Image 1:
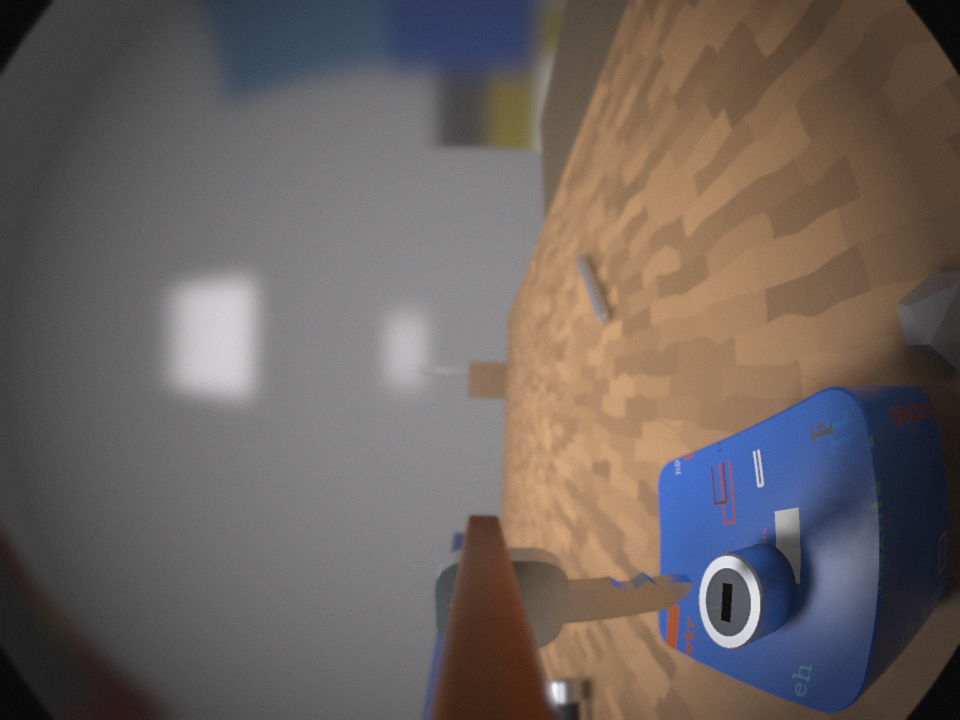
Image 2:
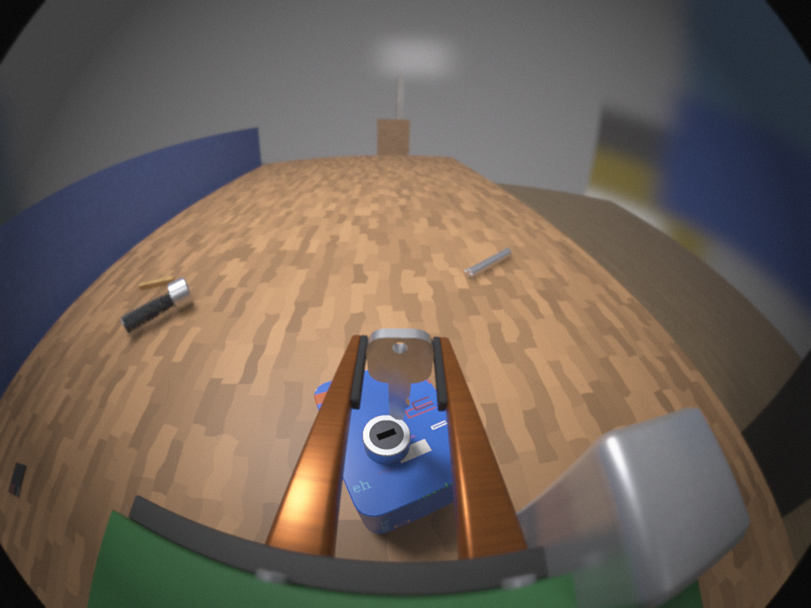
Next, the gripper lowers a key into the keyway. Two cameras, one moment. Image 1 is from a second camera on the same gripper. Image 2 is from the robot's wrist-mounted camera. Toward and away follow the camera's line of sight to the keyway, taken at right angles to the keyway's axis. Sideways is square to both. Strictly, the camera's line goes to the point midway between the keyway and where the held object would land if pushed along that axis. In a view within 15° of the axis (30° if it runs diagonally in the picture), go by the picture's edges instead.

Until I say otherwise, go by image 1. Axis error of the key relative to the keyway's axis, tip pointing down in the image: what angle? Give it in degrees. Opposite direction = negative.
1
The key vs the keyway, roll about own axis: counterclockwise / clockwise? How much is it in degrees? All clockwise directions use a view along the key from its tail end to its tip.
Clockwise, 26 degrees
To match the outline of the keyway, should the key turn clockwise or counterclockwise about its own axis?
Counterclockwise
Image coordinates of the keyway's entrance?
(726, 602)
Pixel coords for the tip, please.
(687, 583)
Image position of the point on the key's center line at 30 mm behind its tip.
(505, 604)
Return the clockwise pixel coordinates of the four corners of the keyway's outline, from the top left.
(722, 582), (732, 584), (730, 622), (720, 620)
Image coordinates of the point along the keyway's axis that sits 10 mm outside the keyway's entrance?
(680, 616)
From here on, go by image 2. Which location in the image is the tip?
(399, 416)
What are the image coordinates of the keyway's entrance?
(386, 434)
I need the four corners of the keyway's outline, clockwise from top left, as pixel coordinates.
(375, 434), (393, 428), (396, 434), (378, 440)
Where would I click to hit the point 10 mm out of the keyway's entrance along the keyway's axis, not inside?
(385, 421)
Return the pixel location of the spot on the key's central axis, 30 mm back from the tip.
(400, 359)
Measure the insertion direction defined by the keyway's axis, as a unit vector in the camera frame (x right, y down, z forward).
[-0.03, 0.81, 0.59]
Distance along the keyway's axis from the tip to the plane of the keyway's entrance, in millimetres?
8.6 mm
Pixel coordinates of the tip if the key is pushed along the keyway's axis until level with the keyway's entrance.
(399, 428)
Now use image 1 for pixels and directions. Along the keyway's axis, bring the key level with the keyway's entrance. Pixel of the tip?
(726, 573)
